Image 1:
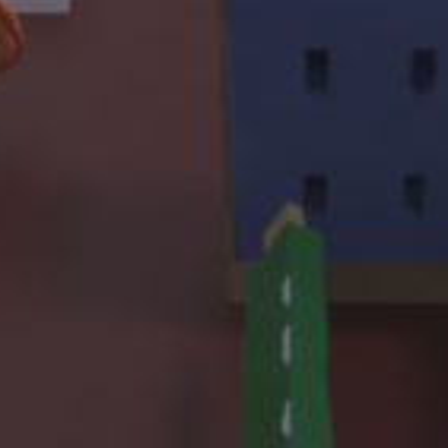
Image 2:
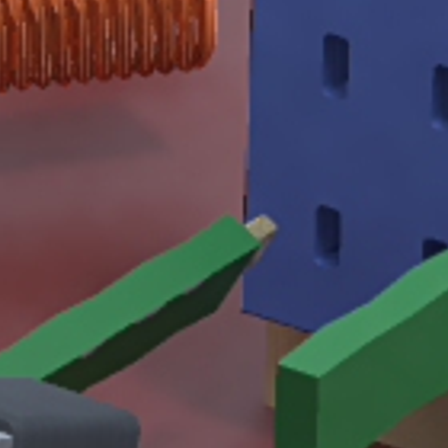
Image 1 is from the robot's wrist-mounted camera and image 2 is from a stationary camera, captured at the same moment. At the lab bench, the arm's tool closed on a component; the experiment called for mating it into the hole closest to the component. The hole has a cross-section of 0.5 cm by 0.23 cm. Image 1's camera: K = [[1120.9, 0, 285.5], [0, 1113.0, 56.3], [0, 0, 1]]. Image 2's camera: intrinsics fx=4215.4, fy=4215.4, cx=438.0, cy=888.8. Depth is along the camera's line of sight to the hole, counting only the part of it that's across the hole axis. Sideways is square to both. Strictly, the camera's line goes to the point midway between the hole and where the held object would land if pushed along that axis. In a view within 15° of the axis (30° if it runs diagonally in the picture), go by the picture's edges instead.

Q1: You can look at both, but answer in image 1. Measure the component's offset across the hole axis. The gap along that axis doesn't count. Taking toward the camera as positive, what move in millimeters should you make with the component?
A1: -1 mm
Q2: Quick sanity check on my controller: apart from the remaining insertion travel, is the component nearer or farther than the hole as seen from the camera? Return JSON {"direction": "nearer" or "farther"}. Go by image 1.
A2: {"direction": "nearer"}
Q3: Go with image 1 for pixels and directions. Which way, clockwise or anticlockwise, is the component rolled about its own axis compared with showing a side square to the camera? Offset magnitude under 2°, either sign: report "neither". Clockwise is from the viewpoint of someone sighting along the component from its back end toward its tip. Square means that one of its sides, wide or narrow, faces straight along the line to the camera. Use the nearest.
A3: clockwise
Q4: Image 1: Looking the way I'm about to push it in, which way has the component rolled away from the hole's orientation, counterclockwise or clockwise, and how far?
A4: Clockwise, 30°.
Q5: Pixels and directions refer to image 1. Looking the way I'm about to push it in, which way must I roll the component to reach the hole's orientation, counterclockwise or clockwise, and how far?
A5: Counterclockwise, 30°.
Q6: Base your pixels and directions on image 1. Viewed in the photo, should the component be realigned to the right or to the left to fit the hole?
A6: Right
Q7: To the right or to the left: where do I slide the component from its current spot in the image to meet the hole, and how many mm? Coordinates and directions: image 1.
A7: To the right, 3 mm
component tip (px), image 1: (283,221)
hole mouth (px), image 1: (315,195)
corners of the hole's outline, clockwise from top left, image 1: (303,174), (327,174), (326,216), (303,216)
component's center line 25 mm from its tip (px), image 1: (283,437)
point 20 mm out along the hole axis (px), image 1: (320,345)
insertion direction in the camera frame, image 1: [0.00, -0.50, 0.87]
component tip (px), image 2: (258,239)
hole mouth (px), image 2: (327,237)
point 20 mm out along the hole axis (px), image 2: (181,329)
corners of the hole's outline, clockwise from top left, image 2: (316,203), (341,210), (338,271), (313,263)
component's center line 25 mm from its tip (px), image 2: (68,356)
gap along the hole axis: 5 mm
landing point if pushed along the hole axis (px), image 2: (294,217)
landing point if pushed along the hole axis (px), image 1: (283,188)
